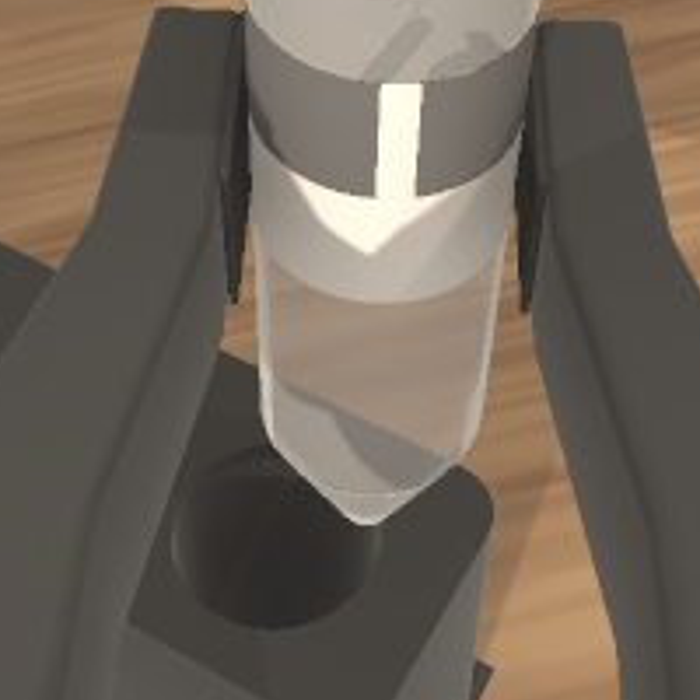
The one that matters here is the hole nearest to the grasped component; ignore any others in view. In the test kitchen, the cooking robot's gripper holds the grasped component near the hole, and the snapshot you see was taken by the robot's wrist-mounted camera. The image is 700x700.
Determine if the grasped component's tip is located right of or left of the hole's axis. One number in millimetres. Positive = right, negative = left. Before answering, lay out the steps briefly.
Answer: Leading end at (366, 502), hole at (276, 531)
Gap along the axis ≈ 8.6 mm
Pushed straight in, it lands at (365, 535)
Its miss has a component of 89.3 px right
Scale that way ≈ 7.22 px/mm
Offset = 89.3 / 7.22 = 12.4 mm
=> 12.4
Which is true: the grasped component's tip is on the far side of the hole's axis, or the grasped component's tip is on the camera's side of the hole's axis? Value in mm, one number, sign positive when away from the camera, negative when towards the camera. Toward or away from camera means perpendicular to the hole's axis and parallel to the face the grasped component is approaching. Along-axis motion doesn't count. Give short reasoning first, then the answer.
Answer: Leading end at (366, 502), hole at (276, 531)
Gap along the axis ≈ 8.6 mm
Pushed straight in, it lands at (365, 535)
Its miss has a component of 6.9 px towards the camera
Scale that way ≈ 6.47 px/mm
Offset = 6.9 / 6.47 = 1.1 mm
=> -1.1
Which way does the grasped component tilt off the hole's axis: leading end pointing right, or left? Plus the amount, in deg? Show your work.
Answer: Leading end at (366, 502)
50 mm back along its center line: (378, 267)
If it were straight, that would be at (372, 264)
The difference has a component of 5.3 px right
At about 8.93 px/mm, that's 5.3 / 8.93 = 0.6 mm
Its tail end leans asin(0.6 / 50) = 1° that way, so its leading end points left
=> Left, 1°
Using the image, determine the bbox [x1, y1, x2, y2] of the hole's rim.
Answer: [171, 443, 379, 628]
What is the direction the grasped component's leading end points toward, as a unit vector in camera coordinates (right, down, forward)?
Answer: [-0.05, 0.71, 0.71]
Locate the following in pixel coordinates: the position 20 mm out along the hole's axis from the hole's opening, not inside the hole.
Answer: (272, 451)
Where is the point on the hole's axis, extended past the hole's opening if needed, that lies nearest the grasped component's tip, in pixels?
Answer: (274, 498)
